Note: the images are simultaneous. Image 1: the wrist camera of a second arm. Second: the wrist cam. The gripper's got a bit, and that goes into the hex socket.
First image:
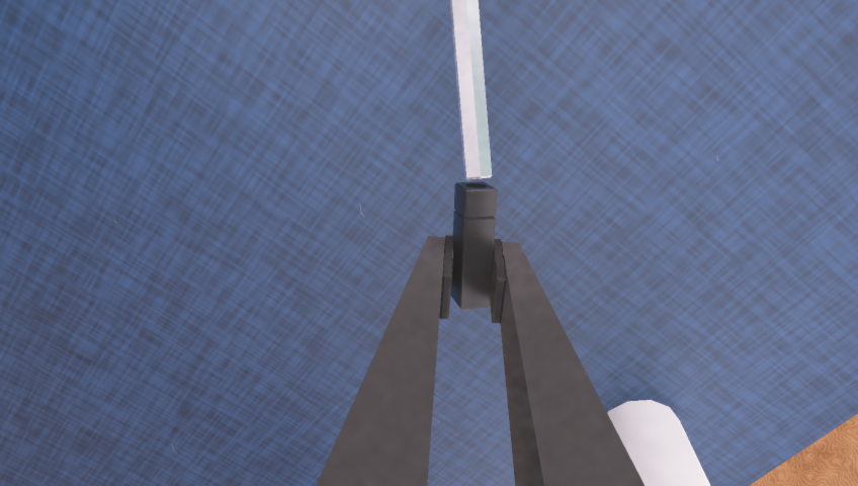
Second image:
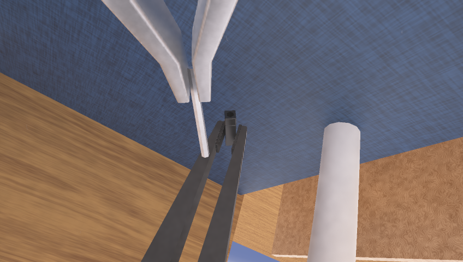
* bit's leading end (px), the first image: (478, 178)
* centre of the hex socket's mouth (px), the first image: (475, 185)
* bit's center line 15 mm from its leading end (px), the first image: (470, 76)
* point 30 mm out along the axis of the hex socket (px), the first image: (483, 46)
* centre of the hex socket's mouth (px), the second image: (230, 114)
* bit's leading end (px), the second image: (205, 155)
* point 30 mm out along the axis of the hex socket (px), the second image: (229, 78)
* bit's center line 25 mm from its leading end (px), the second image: (199, 116)
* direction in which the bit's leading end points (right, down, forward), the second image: [0.08, 0.82, 0.56]
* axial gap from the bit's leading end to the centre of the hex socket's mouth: 10.5 mm
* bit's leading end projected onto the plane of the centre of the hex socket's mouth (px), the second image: (207, 166)
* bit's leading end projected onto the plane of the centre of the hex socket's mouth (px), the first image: (474, 245)
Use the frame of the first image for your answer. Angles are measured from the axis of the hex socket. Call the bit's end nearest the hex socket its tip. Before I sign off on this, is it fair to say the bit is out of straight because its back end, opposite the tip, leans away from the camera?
Yes
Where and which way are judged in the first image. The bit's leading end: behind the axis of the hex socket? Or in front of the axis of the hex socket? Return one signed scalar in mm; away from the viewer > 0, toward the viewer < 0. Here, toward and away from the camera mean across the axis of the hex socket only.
-44.1
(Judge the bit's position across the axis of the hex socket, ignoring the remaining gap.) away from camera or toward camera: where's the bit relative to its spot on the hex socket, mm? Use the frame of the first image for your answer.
toward camera, 44.1 mm
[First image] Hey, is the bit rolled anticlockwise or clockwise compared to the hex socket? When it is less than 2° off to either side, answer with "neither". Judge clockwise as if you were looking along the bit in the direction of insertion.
clockwise
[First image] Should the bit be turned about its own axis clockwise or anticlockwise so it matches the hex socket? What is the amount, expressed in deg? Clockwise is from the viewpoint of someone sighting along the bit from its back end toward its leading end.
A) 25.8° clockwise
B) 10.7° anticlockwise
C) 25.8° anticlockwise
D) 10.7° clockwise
B
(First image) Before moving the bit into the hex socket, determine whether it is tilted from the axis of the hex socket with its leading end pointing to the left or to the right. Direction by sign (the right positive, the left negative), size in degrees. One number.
7.7
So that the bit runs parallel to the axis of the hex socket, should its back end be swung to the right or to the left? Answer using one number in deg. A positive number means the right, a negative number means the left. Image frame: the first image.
7.7
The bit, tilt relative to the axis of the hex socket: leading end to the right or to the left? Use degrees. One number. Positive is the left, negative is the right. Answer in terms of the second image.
-2.7
